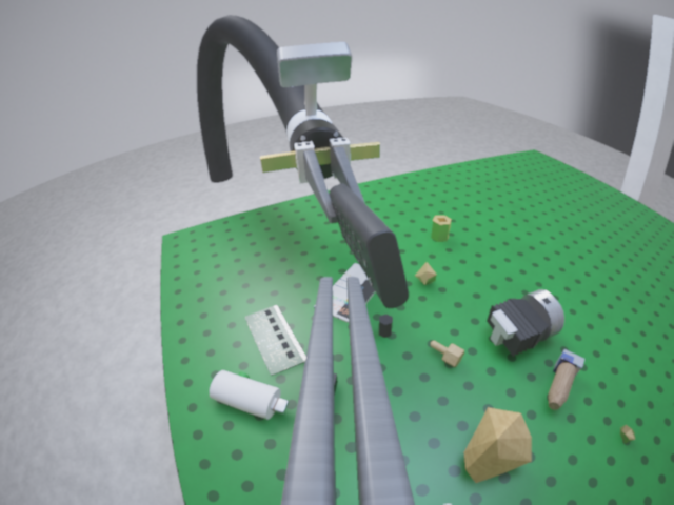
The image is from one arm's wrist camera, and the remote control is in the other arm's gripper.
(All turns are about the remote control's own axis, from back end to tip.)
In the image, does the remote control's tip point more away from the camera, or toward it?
Toward

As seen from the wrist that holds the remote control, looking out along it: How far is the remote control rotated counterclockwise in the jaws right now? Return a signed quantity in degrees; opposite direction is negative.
-12
